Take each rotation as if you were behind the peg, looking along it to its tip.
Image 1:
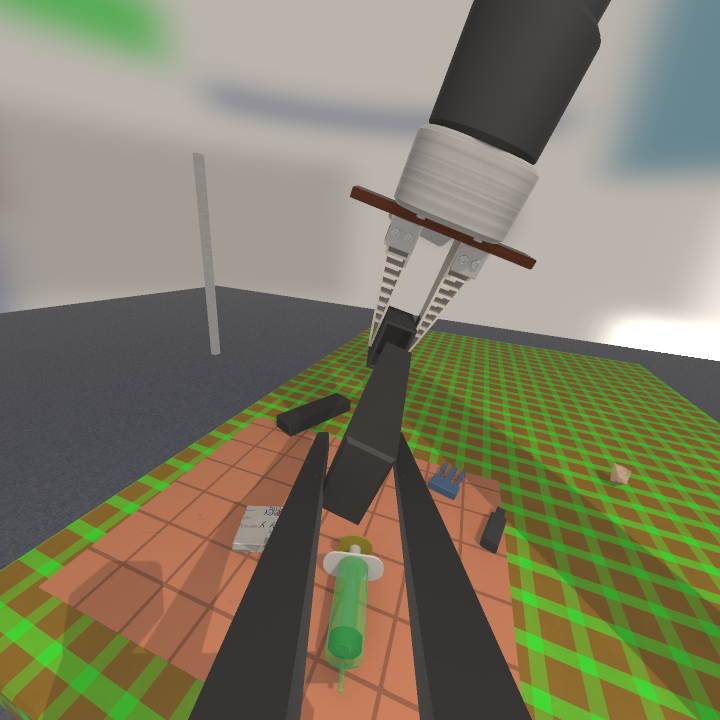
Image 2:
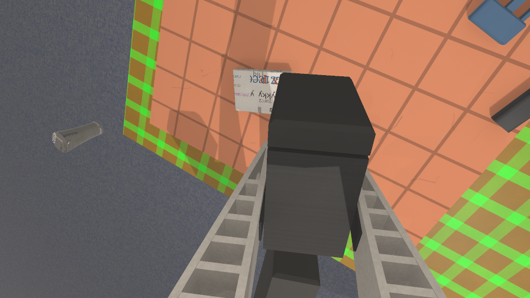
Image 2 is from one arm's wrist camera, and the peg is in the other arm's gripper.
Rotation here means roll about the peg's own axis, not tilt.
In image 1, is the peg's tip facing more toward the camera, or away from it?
Away
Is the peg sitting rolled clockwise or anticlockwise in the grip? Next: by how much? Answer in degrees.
23° clockwise
